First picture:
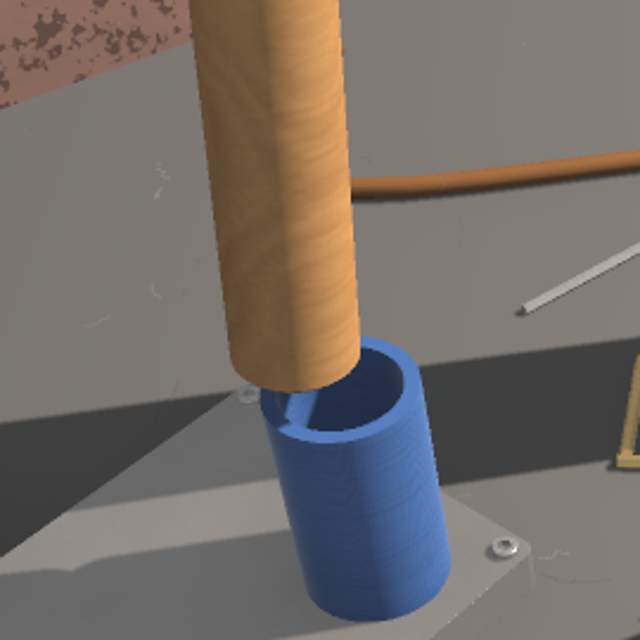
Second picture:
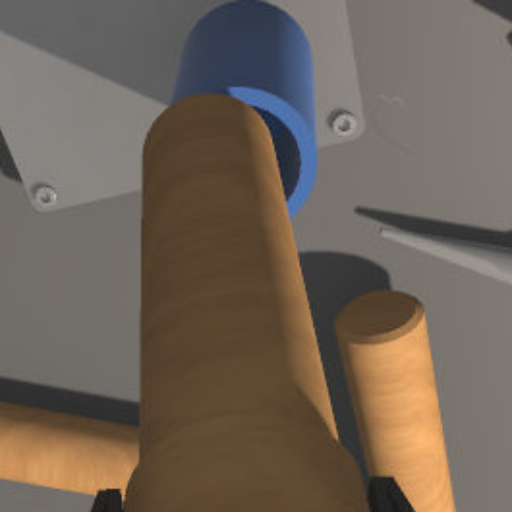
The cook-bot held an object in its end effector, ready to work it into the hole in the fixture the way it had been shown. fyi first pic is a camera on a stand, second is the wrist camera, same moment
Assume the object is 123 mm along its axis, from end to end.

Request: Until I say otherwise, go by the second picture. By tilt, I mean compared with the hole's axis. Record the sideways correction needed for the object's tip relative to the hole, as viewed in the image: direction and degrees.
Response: Right, 6°
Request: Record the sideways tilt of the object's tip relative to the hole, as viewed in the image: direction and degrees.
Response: Left, 6°
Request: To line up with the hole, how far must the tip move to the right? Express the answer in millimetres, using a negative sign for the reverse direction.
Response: 6.8
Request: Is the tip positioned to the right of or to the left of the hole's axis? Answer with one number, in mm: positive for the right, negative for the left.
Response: -6.8
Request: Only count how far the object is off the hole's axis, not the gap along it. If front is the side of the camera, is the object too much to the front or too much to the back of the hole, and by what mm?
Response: Too much to the front, 5.6 mm.
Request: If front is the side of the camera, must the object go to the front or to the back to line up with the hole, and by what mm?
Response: To the back, 5.6 mm.
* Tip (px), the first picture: [296, 359]
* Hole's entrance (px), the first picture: [340, 388]
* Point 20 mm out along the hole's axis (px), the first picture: [325, 317]
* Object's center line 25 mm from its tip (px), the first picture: [287, 264]
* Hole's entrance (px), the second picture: [237, 166]
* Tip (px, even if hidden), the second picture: [207, 154]
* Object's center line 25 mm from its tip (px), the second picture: [213, 211]
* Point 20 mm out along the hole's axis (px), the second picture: [233, 209]
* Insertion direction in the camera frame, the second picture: [0.09, -0.68, 0.73]
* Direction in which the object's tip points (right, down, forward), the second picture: [-0.02, -0.69, 0.73]
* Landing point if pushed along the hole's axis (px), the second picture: [209, 139]
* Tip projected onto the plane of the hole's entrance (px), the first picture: [301, 384]
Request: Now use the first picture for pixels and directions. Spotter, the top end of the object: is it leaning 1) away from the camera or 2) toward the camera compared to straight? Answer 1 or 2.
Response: 1
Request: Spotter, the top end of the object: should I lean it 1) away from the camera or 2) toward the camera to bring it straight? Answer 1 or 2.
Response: 2
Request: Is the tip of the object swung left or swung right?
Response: It's swung left.
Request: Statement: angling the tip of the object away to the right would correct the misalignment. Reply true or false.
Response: true
